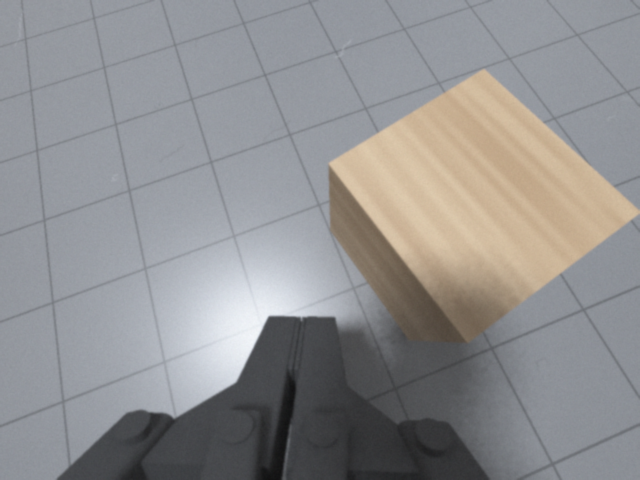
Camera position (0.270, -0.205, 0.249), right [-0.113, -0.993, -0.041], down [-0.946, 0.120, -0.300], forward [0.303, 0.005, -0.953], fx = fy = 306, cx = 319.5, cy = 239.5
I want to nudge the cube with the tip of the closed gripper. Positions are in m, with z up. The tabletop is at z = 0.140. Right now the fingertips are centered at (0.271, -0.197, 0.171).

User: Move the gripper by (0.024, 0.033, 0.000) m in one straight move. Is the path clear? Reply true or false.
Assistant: true

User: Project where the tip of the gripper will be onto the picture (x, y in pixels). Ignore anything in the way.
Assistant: (171, 259)

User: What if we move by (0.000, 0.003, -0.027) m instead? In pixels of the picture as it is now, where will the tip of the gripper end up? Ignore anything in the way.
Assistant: (302, 341)

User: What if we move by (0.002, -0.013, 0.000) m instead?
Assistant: (353, 323)

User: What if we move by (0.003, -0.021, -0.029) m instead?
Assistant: (372, 322)

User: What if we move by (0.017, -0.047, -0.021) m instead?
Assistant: (448, 266)

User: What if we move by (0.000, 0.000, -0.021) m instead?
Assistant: (309, 338)

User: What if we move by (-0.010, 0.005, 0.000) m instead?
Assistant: (284, 387)
